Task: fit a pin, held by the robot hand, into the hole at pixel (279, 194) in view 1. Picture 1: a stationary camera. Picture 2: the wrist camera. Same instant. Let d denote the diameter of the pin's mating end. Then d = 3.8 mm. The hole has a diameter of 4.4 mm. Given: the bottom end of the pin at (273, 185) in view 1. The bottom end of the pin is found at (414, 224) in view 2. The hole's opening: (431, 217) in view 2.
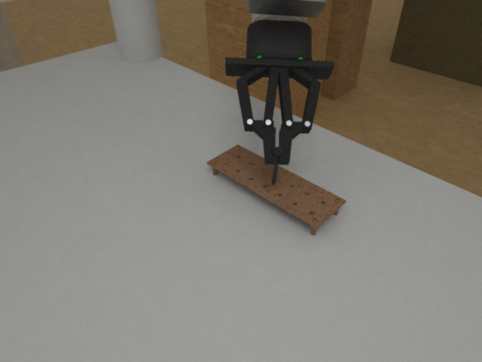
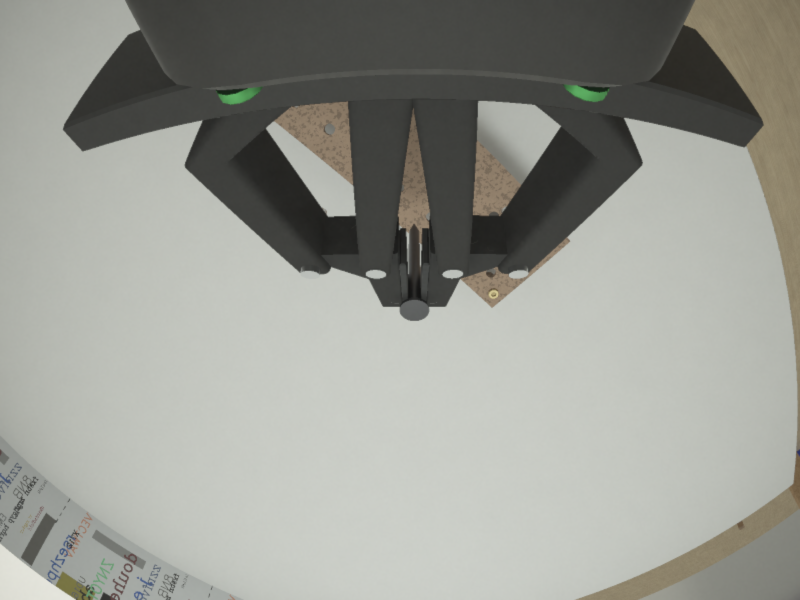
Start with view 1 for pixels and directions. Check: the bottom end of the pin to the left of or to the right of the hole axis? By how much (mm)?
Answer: Left, 6.4 mm
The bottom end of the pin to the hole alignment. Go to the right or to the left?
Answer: Right
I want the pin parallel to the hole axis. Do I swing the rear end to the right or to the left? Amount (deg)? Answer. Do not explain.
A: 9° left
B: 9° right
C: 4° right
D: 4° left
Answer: D
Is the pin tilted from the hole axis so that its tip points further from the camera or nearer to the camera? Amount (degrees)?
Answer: Further, 12°
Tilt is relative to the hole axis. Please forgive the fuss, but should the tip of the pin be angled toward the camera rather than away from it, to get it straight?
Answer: Yes
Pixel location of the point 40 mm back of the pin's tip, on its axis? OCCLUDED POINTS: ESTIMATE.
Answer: (277, 155)
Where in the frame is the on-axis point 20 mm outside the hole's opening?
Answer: (280, 177)
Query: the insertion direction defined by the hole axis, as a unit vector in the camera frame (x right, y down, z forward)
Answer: [0.02, 0.78, 0.62]
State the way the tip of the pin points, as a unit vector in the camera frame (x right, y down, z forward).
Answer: [-0.03, 0.63, 0.78]
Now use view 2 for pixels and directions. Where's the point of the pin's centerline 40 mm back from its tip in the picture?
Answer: (414, 297)
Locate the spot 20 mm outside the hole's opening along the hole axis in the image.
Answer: (431, 234)
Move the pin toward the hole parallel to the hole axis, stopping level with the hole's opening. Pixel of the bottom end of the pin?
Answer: (415, 215)
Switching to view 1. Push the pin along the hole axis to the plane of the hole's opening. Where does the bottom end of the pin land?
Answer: (272, 194)
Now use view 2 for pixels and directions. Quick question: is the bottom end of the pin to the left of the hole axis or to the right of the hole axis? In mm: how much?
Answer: Left, 6.4 mm
